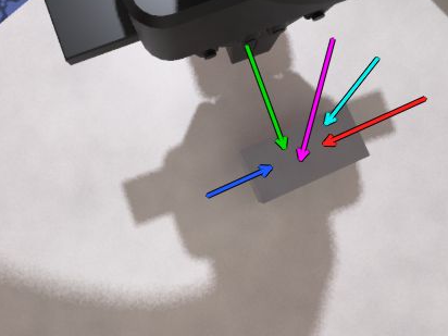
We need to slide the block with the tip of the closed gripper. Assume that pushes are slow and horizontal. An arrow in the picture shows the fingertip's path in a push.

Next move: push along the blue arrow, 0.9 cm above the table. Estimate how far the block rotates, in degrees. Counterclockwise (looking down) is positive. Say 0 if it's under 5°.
0
